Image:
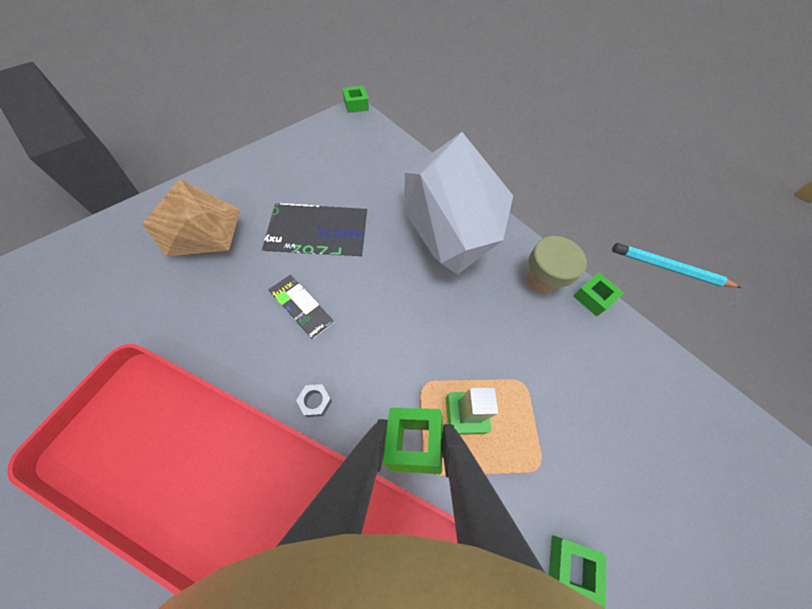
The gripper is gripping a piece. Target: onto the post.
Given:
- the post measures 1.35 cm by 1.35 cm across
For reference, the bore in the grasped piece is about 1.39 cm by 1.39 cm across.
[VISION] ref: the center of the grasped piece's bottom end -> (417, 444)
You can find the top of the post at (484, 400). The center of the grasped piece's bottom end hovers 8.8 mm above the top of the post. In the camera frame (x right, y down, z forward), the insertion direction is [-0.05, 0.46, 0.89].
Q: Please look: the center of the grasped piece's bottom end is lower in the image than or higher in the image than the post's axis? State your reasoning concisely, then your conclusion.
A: Leading end at (417, 444), post at (484, 400)
Gap along the axis ≈ 8.8 mm
Pushed straight on, it lands at (415, 446)
Its miss has a component of 45.9 px toward the bottom of the picture
Scale that way ≈ 2.02 px/mm
Offset = 45.9 / 2.02 = 22.7 mm
Answer: Lower

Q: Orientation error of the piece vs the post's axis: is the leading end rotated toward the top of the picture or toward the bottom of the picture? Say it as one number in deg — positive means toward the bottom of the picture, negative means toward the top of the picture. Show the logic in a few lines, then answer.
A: Leading end at (417, 444)
10 mm back along its center line: (414, 437)
If it were straight, that would be at (418, 442)
The difference has a component of 5.2 px toward the top of the picture
At about 2.37 px/mm, that's 5.2 / 2.37 = 2.2 mm
Its tail end leans asin(2.2 / 10) = 13° that way, so its leading end points toward the bottom of the picture
Answer: 13

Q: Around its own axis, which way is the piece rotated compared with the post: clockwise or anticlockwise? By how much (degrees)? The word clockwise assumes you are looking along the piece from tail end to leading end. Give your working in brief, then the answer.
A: Across its leading end, its midline runs from (391, 443) to (442, 445)
Matched to the post, that would run from (391, 446) to (442, 442)
So it's rolled about 6° clockwise
Answer: Clockwise, 6 degrees

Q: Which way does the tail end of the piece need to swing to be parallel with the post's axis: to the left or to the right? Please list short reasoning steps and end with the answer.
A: Leading end at (417, 444)
10 mm back along its center line: (414, 437)
If it were straight, that would be at (418, 442)
The difference has a component of 4.5 px to the left
At about 2.19 px/mm, that's 4.5 / 2.19 = 2.1 mm
Its tail end leans asin(2.1 / 10) = 12° that way, so its leading end points to the right
Answer: Right
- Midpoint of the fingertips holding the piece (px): (415, 435)
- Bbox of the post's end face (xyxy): [470, 387, 498, 413]
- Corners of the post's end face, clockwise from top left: (470, 388), (494, 387), (498, 413), (473, 413)
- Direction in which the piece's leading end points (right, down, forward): [0.16, 0.64, 0.75]
